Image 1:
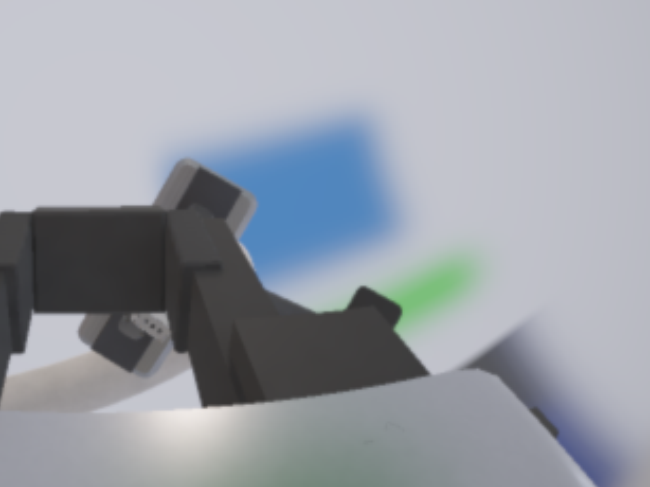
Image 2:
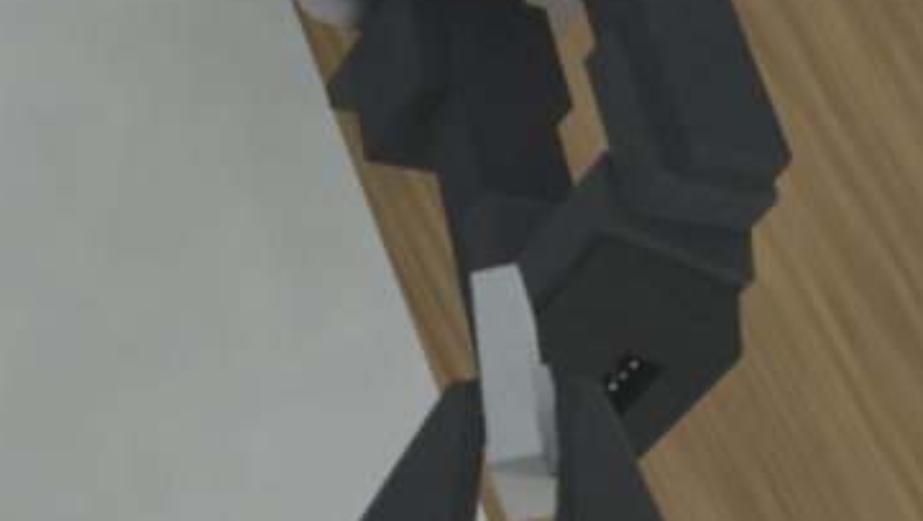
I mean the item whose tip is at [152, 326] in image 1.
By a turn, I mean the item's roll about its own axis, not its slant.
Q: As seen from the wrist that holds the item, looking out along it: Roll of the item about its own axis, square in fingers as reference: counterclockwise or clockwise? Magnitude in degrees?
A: Counterclockwise, 8 degrees
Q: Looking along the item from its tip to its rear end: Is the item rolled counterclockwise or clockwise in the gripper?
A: Clockwise
